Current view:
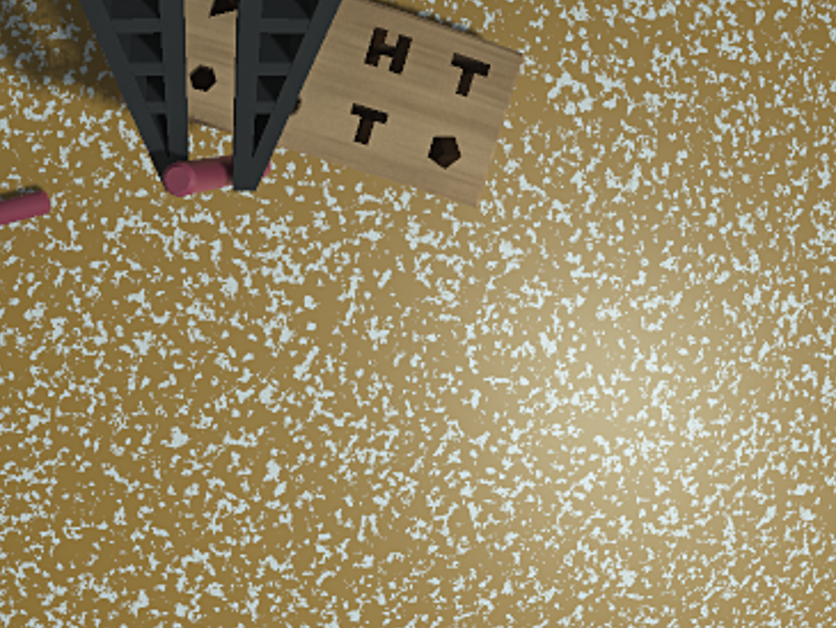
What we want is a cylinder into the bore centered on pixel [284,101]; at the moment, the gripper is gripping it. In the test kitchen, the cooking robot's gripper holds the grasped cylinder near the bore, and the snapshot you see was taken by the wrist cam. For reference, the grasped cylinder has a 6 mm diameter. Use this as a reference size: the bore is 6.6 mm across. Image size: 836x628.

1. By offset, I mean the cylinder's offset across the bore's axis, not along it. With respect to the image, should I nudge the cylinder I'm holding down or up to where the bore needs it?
up
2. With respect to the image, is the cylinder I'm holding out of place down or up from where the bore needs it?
down
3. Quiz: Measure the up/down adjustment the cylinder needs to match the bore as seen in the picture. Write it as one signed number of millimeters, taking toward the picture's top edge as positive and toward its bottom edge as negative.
+14 mm
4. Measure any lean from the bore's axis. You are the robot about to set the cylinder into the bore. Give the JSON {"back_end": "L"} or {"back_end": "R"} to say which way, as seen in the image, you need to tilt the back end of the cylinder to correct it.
{"back_end": "R"}
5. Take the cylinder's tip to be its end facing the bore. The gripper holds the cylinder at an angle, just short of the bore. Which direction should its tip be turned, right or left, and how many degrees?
Left, 18 degrees
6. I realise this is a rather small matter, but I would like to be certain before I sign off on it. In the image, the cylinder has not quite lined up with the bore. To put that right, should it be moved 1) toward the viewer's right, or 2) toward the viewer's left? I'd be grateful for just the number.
1
